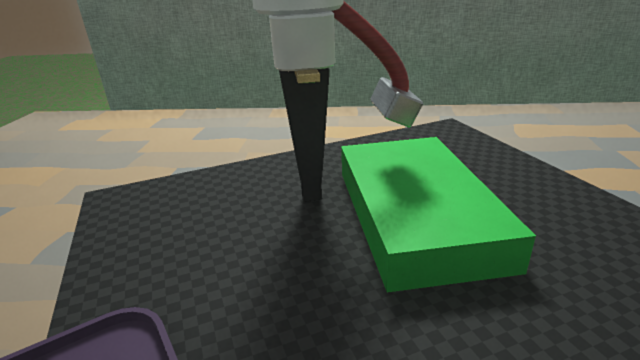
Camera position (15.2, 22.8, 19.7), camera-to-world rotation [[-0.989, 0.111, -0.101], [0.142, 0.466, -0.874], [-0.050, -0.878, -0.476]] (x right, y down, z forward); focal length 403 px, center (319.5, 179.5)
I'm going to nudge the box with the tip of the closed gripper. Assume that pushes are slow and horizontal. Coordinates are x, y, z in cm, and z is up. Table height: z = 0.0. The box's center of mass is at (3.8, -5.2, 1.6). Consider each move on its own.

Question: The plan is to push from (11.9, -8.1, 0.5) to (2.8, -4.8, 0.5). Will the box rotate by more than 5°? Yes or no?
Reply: No

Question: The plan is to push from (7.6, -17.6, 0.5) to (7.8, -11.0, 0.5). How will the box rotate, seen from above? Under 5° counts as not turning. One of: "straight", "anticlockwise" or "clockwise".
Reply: anticlockwise

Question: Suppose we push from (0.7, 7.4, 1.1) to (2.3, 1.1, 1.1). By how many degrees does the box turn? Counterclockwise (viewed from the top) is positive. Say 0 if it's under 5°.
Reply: 0

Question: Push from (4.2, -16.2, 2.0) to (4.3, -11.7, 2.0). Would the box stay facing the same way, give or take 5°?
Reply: Yes.

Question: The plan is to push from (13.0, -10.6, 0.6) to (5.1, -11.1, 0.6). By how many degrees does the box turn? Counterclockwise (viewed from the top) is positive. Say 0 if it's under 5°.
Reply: -21

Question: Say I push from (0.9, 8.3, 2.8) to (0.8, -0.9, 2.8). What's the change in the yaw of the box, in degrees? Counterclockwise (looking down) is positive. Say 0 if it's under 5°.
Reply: 8

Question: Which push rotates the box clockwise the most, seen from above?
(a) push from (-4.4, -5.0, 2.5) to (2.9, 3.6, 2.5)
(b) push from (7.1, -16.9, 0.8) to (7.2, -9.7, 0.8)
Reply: (a)

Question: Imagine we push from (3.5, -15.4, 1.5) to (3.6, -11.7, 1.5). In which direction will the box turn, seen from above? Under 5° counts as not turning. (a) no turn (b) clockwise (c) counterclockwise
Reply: a
